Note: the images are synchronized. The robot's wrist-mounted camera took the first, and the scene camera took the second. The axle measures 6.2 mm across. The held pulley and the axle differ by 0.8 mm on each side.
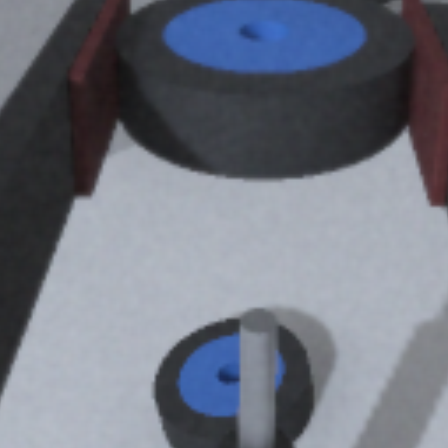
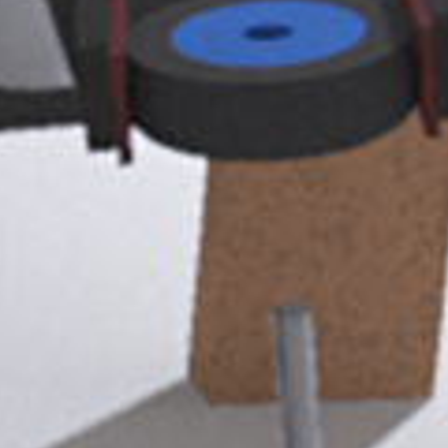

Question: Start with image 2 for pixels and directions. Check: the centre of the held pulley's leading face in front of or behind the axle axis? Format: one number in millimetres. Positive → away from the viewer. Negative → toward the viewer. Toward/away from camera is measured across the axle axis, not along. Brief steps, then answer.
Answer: Image 2: leading end at (272, 111), axle at (290, 310)
Image 1: leading end at (264, 107), axle at (258, 320)
Let g be the gap along the axis, d the offset away from image 2's camera, and s the offset to the right in image 2
s ≈ -0.2 mm
In image 2 it looks 30.6 mm out along the axis: 0.91 g + 0.42 d = 30.6
In image 1 it looks 31.5 mm out along the axis: 0.77 g - 0.64 d + 0.02 s = 31.5
Solving: g = 36.2 mm, d = -5.6 mm
Answer: -5.6
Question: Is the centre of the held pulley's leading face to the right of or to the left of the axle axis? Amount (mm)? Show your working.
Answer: Leading end at (272, 111), axle at (290, 310)
Gap along the axis ≈ 36.3 mm
Pushed straight on, it lands at (289, 325)
Its miss has a component of 1.4 px to the left
Scale that way ≈ 6.28 px/mm
Offset = 1.4 / 6.28 = 0.2 mm
Answer: Left, 0.2 mm
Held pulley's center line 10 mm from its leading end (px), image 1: (264, 48)
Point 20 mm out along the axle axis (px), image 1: (260, 217)
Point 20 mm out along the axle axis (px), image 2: (280, 194)
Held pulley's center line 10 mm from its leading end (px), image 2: (269, 50)
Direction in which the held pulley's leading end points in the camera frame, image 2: [0.07, 0.96, 0.28]
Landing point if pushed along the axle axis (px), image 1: (261, 298)
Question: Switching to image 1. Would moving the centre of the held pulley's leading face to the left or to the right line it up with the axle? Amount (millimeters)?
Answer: Left, 0.4 mm
